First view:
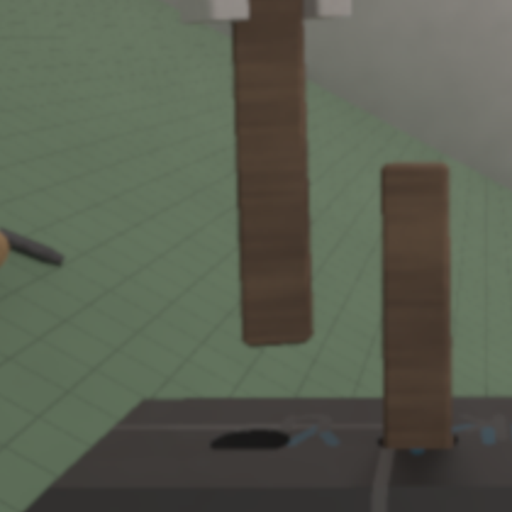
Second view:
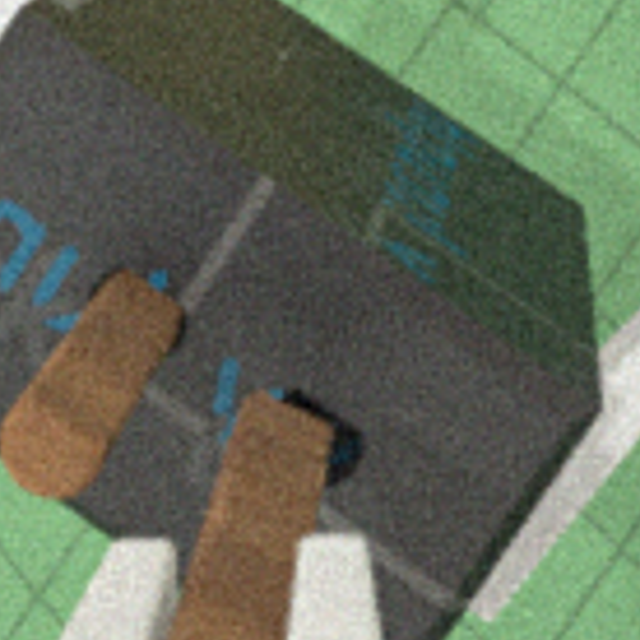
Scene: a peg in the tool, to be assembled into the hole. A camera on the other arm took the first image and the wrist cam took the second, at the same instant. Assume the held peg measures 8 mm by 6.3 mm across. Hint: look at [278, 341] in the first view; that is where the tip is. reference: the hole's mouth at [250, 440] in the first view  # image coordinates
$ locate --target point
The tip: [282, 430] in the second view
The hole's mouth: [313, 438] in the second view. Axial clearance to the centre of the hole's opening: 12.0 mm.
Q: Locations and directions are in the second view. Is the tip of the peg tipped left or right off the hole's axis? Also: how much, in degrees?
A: 2 degrees left
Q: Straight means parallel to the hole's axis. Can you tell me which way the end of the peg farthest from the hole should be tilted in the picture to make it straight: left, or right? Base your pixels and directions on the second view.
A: Left
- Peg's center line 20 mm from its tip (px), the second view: [262, 518]
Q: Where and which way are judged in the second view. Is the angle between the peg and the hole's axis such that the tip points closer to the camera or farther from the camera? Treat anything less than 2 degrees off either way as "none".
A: Farther
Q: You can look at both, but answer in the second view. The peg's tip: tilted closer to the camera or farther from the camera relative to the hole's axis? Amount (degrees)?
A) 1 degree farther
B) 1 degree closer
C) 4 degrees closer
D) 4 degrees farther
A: D
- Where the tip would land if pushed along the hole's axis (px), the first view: [278, 451]
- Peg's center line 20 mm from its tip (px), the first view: [272, 162]
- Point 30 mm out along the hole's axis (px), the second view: [267, 592]
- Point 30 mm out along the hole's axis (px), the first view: [250, 177]
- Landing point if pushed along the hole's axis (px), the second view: [300, 380]
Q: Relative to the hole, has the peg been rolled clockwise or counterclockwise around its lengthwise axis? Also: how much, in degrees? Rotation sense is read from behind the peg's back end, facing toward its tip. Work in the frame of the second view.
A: 8 degrees counterclockwise
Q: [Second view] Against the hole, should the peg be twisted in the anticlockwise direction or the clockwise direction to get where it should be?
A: clockwise
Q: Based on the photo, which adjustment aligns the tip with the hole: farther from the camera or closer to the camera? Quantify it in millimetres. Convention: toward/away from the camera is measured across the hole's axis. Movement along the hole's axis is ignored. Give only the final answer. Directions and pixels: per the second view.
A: 4.5 mm farther
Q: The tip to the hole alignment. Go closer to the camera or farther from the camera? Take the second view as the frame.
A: Farther
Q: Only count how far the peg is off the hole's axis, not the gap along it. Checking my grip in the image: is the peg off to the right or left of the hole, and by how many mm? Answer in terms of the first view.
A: Right, 3.1 mm
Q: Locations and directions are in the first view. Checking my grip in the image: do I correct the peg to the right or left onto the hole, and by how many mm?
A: Left, 3.1 mm
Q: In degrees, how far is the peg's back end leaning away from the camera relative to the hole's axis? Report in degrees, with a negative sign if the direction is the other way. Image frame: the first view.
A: -4
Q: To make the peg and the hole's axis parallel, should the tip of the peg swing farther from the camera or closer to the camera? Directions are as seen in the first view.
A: Closer
